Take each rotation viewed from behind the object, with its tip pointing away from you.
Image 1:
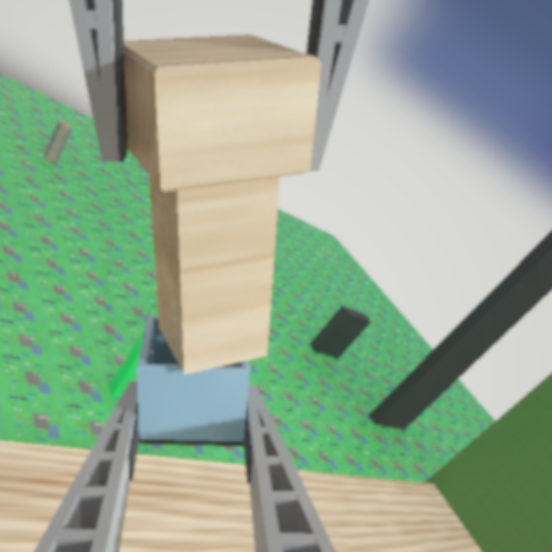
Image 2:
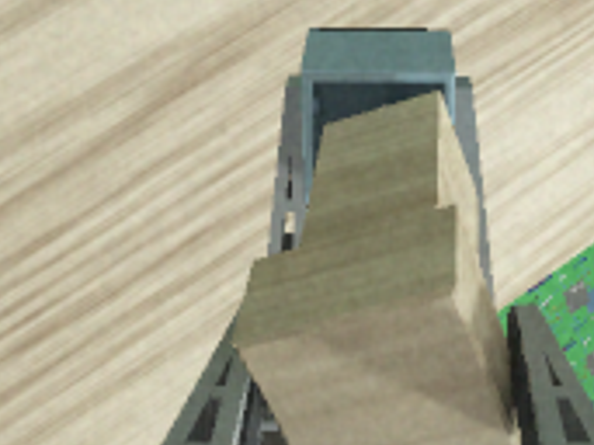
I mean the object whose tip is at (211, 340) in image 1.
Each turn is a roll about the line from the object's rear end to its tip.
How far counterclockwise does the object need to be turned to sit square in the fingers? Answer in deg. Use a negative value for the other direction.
-20.0
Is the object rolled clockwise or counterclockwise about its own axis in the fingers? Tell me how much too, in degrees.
Counterclockwise, 20.0 degrees
